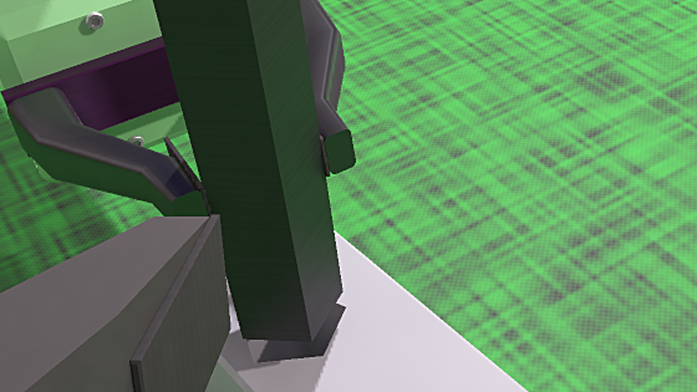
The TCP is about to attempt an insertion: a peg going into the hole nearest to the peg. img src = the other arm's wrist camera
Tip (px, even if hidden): (286, 305)
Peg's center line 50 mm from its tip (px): (260, 181)
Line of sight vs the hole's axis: 46 degrees
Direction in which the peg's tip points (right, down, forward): [0.01, 0.71, 0.70]
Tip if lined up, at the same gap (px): (286, 305)
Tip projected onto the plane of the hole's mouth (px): (291, 325)

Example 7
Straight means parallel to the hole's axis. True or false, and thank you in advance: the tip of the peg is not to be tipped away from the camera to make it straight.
True

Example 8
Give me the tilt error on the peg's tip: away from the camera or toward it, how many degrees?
Away from the camera, 7°

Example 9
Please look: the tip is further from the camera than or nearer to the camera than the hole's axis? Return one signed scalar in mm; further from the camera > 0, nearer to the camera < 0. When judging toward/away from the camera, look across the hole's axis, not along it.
-0.1

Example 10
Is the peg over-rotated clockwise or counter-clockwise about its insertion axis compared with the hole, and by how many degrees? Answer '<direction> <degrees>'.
clockwise 8

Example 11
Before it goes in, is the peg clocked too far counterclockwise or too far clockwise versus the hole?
clockwise

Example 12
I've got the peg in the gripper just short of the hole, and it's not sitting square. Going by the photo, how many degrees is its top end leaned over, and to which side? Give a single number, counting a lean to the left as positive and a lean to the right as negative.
-2°
